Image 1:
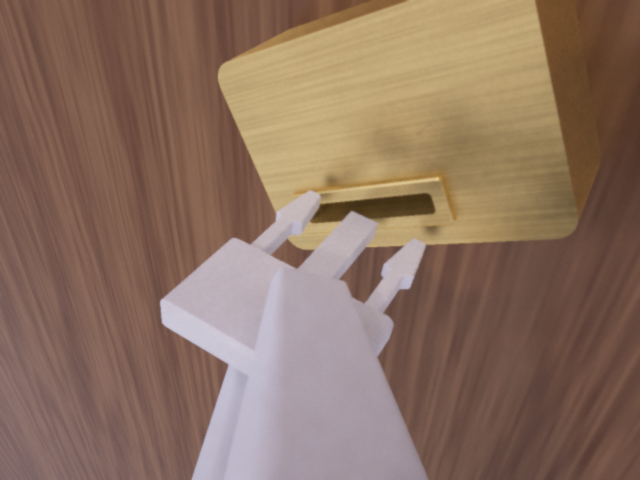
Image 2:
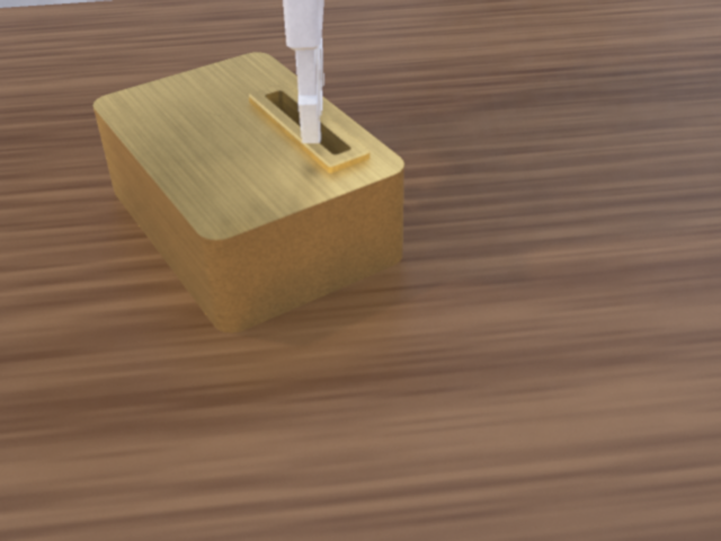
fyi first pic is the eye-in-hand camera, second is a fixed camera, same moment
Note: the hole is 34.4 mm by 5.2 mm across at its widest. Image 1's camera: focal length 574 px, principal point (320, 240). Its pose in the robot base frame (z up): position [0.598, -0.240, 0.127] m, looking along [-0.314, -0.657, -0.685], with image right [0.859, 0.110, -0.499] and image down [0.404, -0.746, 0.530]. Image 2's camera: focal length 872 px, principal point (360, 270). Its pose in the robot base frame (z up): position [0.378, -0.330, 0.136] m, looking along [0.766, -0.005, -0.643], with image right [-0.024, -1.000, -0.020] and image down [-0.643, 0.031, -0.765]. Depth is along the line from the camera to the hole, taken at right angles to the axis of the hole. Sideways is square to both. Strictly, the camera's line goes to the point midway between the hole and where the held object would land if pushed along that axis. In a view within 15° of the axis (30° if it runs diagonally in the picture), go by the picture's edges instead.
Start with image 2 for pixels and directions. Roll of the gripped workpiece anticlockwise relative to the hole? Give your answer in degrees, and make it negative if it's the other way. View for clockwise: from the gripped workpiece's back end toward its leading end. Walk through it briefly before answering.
Across its leading end, its midline runs from (305, 110) to (322, 110)
Matched to the hole, that would run from (306, 112) to (320, 107)
So it's rolled about 33° clockwise
Answer: -33
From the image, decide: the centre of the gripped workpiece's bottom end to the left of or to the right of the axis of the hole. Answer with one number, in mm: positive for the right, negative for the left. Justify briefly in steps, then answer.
Leading end at (313, 110), hole at (306, 120)
Gap along the axis ≈ 2.2 mm
Pushed straight in, it lands at (314, 118)
Its miss has a component of 8.1 px to the right
Scale that way ≈ 4.13 px/mm
Offset = 8.1 / 4.13 = 2.0 mm
Answer: +2.0
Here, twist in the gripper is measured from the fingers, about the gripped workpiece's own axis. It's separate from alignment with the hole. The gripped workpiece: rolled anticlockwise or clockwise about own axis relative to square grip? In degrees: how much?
18° anticlockwise
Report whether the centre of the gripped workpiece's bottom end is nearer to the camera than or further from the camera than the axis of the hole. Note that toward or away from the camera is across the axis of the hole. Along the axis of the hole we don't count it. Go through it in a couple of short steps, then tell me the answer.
Image 2: leading end at (313, 110), hole at (306, 120)
Image 1: leading end at (363, 222), hole at (364, 209)
Let g be the gap along the axis, d the offset away from image 2's camera, and s the offset to the right in image 2
s ≈ 2.0 mm
In image 2 it looks 2.4 mm out along the axis: 0.86 g + 0.5 d = 2.4
In image 1 it looks 1.8 mm across the axis (right is positive): 0.89 d + 0.45 s = 1.8
Solving: g = 2.2 mm, d = 1.0 mm
Answer: further
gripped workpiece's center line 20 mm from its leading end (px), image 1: (319, 272)
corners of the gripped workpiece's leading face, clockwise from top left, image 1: (308, 189), (426, 244), (421, 257), (306, 203)
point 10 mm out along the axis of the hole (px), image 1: (344, 232)
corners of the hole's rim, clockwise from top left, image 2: (263, 95), (281, 89), (353, 149), (334, 156)
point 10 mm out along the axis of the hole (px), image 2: (303, 83)
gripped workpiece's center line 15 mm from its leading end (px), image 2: (310, 52)
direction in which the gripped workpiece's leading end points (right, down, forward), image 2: [0.02, 0.77, 0.64]
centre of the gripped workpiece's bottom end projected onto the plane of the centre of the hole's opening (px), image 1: (368, 217)
